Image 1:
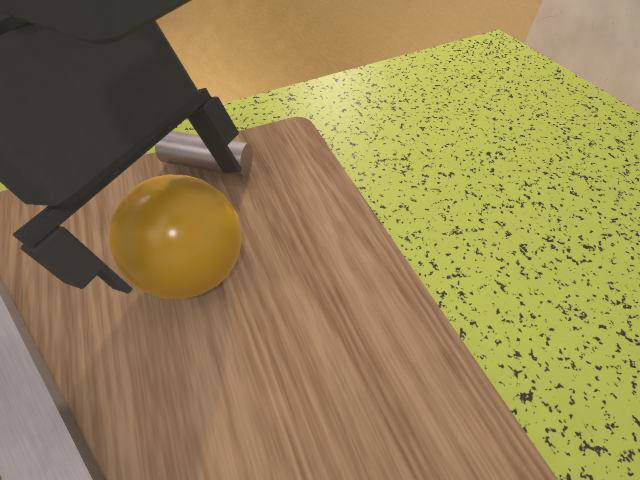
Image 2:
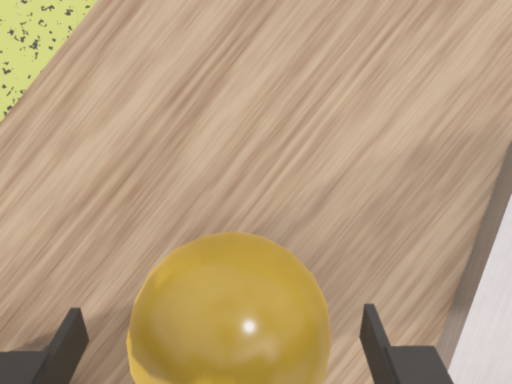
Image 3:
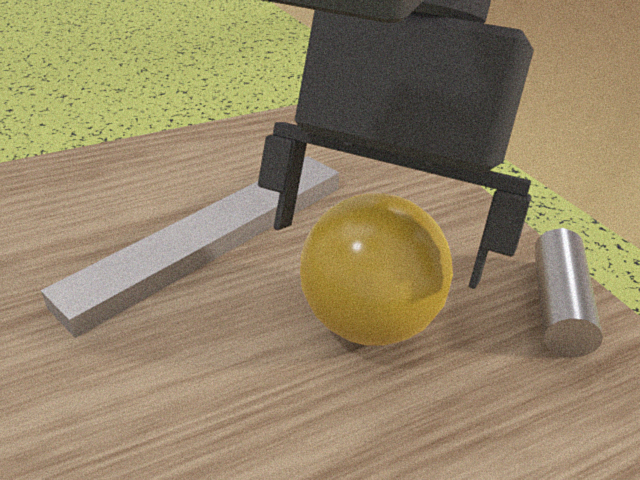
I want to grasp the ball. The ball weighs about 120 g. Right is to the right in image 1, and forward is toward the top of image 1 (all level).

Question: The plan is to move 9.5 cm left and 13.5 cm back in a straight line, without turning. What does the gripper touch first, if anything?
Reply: The ball
